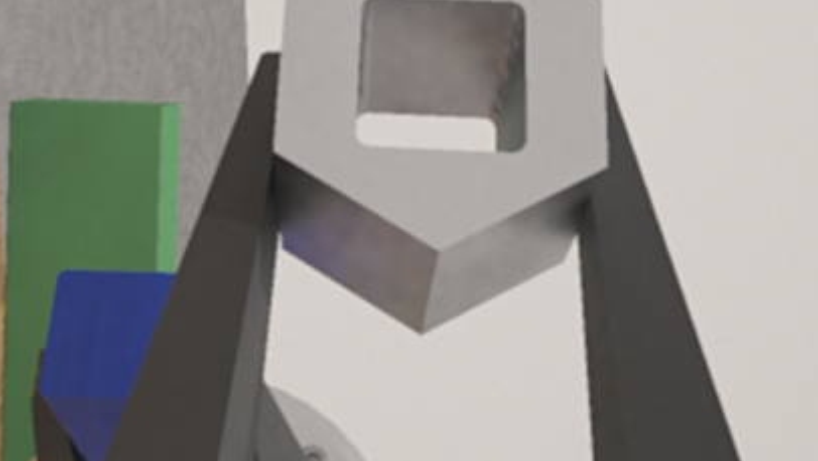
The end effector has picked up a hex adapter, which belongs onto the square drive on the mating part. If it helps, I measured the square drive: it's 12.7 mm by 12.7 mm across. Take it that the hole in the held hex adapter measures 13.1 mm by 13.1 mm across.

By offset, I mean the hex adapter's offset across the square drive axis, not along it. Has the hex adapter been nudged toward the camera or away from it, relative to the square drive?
Away from it

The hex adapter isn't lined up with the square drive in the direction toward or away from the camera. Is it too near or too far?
Too far

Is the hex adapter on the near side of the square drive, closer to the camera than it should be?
No

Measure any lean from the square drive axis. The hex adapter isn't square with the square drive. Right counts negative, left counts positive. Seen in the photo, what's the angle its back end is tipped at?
-2°

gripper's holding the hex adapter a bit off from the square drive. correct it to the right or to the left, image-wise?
to the left

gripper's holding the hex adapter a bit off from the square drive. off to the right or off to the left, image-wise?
to the right

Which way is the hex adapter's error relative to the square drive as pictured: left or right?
Right

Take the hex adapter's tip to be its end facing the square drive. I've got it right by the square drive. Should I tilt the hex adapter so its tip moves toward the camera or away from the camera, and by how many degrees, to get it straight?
Tip toward the camera, 6°

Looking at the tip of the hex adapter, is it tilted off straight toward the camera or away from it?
Away

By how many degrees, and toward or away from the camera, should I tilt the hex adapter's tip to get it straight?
6 degrees, toward the camera.
